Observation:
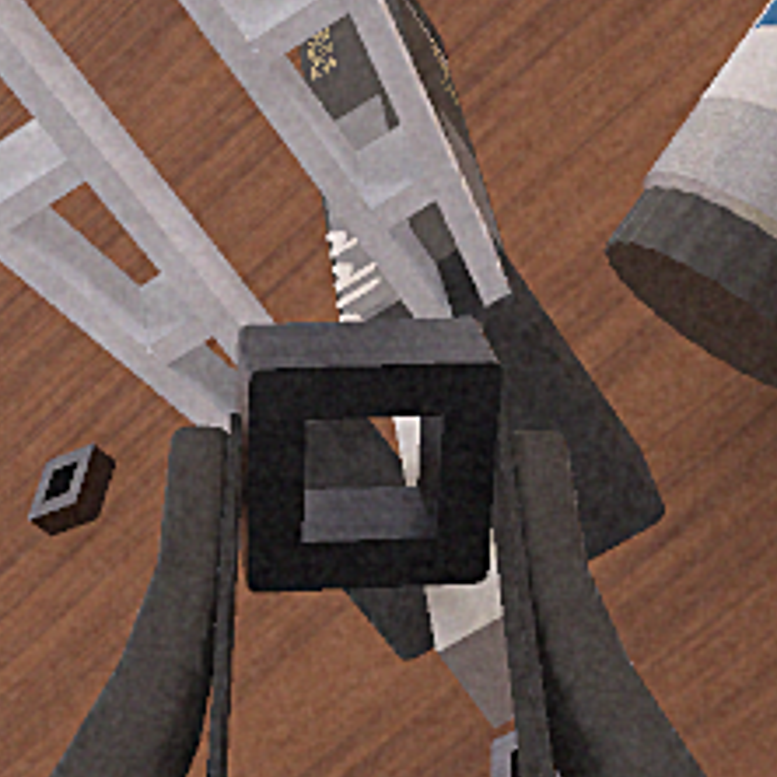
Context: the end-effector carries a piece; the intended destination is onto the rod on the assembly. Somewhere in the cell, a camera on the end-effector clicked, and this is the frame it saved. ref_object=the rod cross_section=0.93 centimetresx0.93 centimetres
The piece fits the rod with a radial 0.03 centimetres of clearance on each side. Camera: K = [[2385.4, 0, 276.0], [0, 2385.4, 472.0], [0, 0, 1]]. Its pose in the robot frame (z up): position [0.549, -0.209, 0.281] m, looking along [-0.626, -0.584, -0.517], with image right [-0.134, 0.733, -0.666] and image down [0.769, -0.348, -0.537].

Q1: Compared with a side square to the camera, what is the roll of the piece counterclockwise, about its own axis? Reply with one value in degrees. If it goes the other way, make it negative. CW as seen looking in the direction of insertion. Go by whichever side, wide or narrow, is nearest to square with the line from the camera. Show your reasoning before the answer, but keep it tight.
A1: Across its leading end, its midline runs from [235, 434] to [473, 425]
Square to the camera, that would run from [241, 468] to [469, 390]
So it's rolled about 19° clockwise
Answer: -19
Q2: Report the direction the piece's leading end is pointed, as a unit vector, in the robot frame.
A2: [-0.88, -0.45, -0.14]
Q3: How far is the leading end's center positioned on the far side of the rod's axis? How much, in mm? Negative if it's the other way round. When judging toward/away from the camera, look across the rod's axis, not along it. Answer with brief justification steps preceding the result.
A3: Leading end at [355, 429], rod at [514, 664]
Gap along the axis ≈ 1.6 mm
Pushed straight on, it lands at [353, 419]
Its miss has a component of 270.0 px closer to the camera
Scale that way ≈ 10.73 px/mm
Offset = 270.0 / 10.73 = 25.2 mm
Answer: -25.2
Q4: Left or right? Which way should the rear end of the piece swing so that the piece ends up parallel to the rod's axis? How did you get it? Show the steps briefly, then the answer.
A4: Leading end at [355, 429]
10 mm back along its center line: [375, 490]
If it were straight, that would be at [365, 496]
The difference has a component of 11.5 px right
At about 13.83 px/mm, that's 11.5 / 13.83 = 0.8 mm
Its rear end leans asin(0.8 / 10) = 5° that way, so its leading end points left
Answer: Left
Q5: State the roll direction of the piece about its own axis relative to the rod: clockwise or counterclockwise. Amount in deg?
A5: Clockwise, 34 deg
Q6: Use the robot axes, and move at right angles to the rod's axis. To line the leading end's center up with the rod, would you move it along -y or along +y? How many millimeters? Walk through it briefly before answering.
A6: Move right ≈ 8.7 mm, along [-0.24, 0.82, -0.52]
Move farther from the camera ≈ 25.2 mm, along [0.32, -0.44, -0.84]
y: 8.7 × 0.82 + 25.2 × -0.44 = -4.0 mm
Answer: -y, 4.0 mm
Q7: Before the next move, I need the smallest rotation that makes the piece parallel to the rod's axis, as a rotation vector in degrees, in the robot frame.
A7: [1, -1, -5]
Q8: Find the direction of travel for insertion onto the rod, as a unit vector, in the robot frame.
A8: [-0.92, -0.37, -0.15]
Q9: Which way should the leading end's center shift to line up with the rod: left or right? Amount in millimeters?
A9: Right, 8.7 mm
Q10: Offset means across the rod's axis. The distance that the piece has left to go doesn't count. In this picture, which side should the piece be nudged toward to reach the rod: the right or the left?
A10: It should be nudged toward the right.
